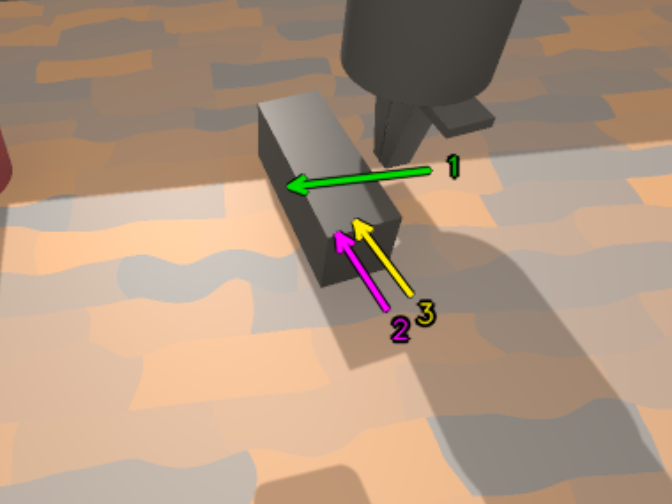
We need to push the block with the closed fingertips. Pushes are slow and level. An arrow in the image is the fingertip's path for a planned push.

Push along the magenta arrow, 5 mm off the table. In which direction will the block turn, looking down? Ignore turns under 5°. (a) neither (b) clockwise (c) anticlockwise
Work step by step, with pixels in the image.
The push goes from [386, 308] to [338, 234].
In the image, it goes mostly up.
The center of mass is at [319, 181]. Projected to the push's height, it's at [317, 200].
The push's line passes through the center of mass.
Pushing up, through the center of mass, slides it with almost no turn.
Answer: a
